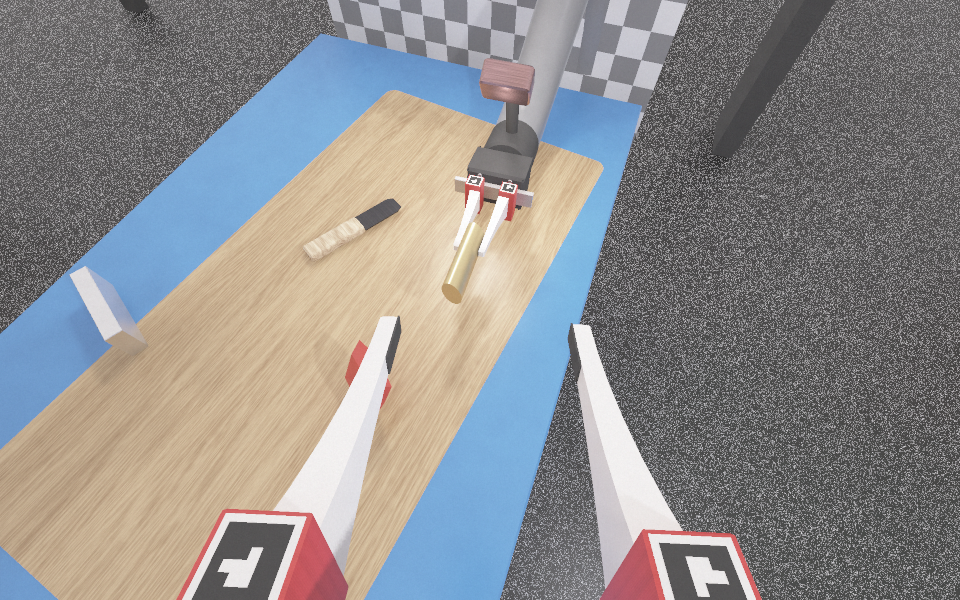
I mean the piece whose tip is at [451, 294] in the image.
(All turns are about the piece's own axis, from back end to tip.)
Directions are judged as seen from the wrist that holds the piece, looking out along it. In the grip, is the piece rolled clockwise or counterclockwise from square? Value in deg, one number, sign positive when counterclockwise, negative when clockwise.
-14
